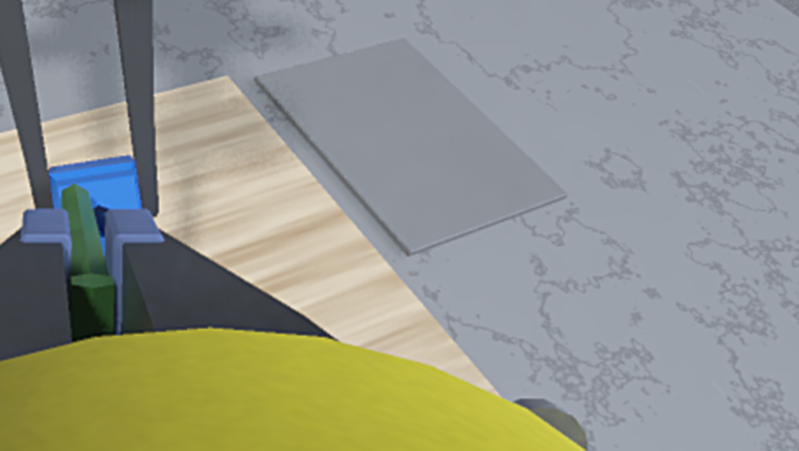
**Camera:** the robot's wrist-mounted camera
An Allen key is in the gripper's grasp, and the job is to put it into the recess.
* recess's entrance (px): [101, 221]
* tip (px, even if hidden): [74, 198]

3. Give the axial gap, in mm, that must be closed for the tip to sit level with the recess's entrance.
Hard to tell from nearly end-on: about 0 to 21 mm. A side view would help.
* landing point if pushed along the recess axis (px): [73, 192]
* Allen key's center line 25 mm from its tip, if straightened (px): [78, 220]

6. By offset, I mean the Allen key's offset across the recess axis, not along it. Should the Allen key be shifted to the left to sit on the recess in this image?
No

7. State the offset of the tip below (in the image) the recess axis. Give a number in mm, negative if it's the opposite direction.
-6.9

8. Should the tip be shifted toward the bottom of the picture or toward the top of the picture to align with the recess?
down

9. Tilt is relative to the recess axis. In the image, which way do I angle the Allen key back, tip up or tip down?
Tip down

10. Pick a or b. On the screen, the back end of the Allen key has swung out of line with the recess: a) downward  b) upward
a
